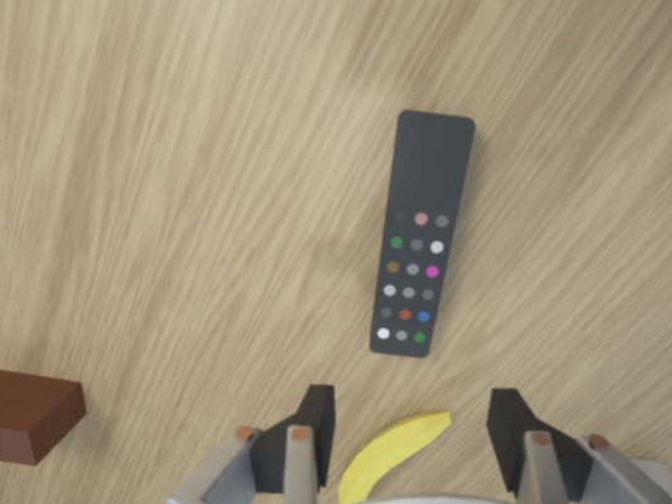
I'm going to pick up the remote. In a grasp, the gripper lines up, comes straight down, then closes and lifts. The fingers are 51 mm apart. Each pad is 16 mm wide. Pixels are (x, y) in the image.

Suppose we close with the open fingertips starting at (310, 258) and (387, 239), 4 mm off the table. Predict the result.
A finger hits the remote on the way in.
